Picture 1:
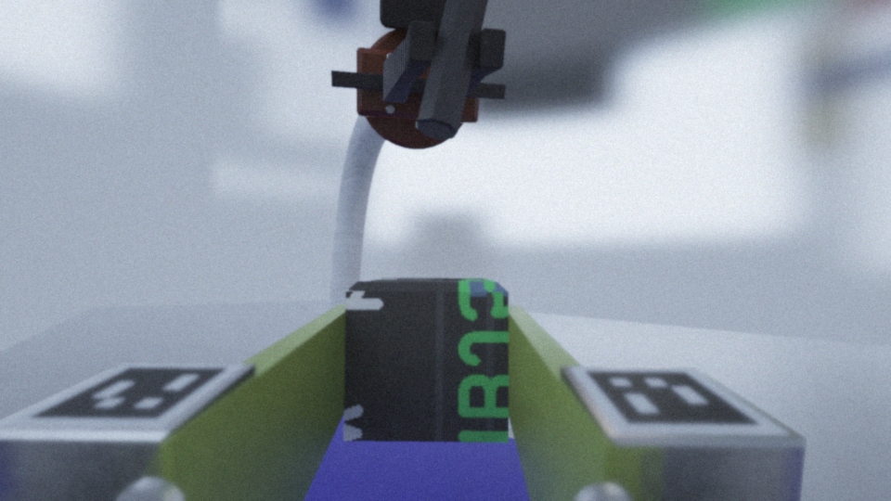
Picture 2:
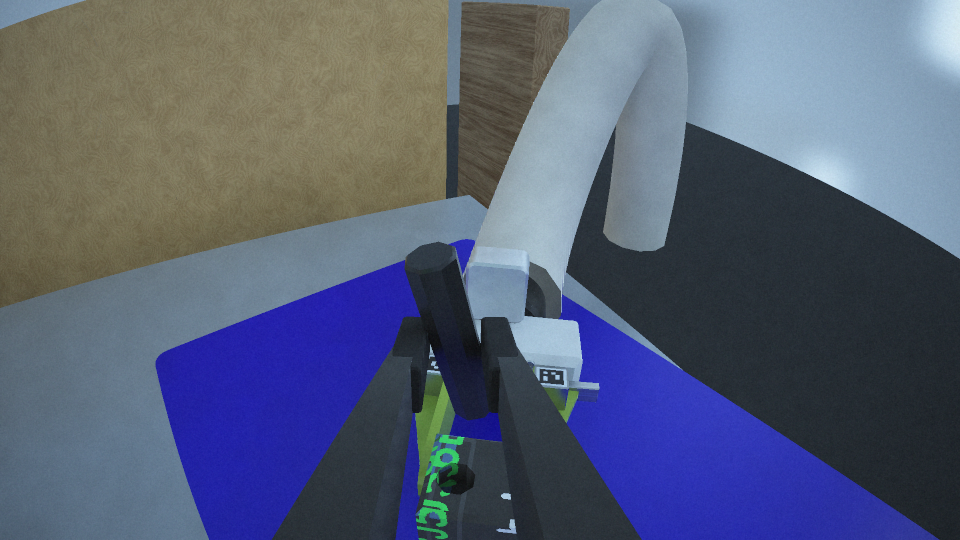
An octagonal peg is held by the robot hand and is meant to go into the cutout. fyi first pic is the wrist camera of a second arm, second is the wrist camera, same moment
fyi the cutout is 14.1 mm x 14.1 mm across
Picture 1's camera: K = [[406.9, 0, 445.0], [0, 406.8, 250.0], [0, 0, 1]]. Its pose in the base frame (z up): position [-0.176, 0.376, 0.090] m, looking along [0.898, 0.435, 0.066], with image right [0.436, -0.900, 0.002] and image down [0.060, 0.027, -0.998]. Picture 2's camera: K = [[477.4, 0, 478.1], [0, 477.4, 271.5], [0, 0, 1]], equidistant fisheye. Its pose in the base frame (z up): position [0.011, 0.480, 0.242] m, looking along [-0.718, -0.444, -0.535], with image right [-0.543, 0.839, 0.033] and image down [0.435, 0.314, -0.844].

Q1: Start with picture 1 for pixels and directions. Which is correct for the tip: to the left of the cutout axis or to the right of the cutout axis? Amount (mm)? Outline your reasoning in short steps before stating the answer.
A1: Tip at (436, 131), cutout at (456, 279)
Gap along the axis ≈ 43.5 mm
Pushed straight in, it lands at (435, 279)
Its miss has a component of 21.7 px left
Scale that way ≈ 3.47 px/mm
Offset = 21.7 / 3.47 = 6.3 mm
Final answer: 6.3 mm left
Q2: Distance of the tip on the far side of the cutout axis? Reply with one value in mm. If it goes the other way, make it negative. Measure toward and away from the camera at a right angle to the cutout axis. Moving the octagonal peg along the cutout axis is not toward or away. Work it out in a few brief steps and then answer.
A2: Picture 1: tip at (436, 131), cutout at (456, 279)
Picture 2: tip at (475, 404), cutout at (455, 478)
Let g be the gap along the axis, d the offset away from picture 1's camera, and s the offset to the right in picture 1
s ≈ -6.3 mm
In picture 1 it looks 43.5 mm out along the axis: 1.0 g + 0.03 d = 43.5
In picture 2 it looks 22.4 mm out along the axis: 0.56 g - 0.82 d + 0.13 s = 22.4
Solving: g = 43.5 mm, d = 1.4 mm
Final answer: 1.4
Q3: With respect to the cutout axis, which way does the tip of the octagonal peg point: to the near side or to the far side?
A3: near side
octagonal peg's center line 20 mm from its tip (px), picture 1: (450, 69)
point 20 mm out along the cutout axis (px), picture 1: (457, 209)
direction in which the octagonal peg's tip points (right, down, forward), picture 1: [-0.22, 0.97, -0.13]
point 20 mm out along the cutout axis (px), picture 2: (455, 445)
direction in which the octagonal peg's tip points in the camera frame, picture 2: [0.19, 0.81, 0.56]
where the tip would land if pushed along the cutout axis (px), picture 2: (471, 483)
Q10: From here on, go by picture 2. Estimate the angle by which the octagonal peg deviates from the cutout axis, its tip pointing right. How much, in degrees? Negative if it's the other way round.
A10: 13
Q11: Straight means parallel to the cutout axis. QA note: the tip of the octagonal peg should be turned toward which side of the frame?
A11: Left
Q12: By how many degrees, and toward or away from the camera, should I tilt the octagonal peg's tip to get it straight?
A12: 4 degrees, toward the camera.
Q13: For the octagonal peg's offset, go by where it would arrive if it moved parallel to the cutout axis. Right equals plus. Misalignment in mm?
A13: 6.0 mm
